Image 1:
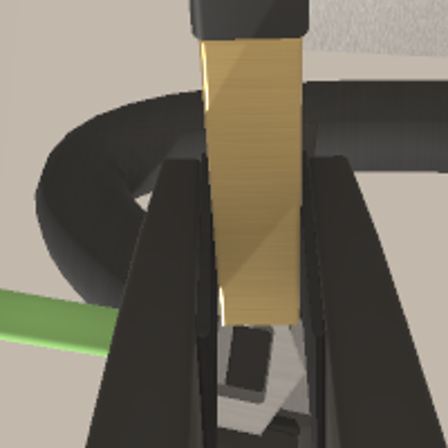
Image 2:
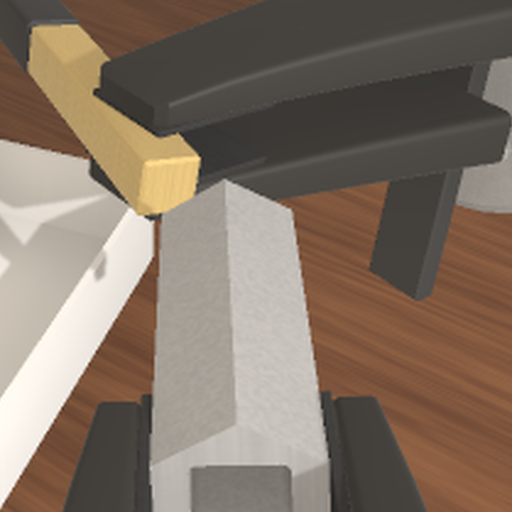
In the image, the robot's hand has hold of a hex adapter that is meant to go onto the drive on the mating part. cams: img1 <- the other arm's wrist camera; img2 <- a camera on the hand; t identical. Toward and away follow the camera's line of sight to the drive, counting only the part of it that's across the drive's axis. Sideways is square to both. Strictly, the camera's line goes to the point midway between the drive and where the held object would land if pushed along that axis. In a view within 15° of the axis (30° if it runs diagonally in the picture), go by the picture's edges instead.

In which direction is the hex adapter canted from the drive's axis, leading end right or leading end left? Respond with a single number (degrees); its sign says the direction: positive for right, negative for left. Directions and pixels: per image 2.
19
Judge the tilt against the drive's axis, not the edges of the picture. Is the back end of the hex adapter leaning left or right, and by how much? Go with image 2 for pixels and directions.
Left, 19°
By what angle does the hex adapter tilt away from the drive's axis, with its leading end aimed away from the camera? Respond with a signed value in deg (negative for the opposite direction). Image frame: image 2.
18
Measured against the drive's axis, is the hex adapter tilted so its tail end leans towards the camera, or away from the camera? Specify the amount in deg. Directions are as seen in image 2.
Towards, 18°
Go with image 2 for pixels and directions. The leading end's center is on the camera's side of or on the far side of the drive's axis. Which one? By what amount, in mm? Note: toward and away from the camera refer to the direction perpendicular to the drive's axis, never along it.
Camera's side, 3.9 mm
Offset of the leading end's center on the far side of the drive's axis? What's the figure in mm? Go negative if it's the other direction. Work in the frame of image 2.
-3.9
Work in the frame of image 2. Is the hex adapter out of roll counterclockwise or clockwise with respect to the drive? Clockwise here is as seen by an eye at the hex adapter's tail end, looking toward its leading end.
Counterclockwise
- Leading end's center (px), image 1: (234, 357)
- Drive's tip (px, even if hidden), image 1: (259, 290)
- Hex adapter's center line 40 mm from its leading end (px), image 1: (239, 356)
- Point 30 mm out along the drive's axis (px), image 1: (262, 400)
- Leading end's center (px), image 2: (227, 243)
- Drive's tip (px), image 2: (170, 187)
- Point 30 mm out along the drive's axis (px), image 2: (267, 304)
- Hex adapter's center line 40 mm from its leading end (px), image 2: (238, 451)
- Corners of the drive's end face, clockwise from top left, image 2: (148, 166), (198, 161), (191, 208), (141, 214)
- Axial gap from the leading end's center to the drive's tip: 20.9 mm
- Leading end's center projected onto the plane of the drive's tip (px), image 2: (163, 167)
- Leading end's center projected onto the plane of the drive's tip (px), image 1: (228, 277)
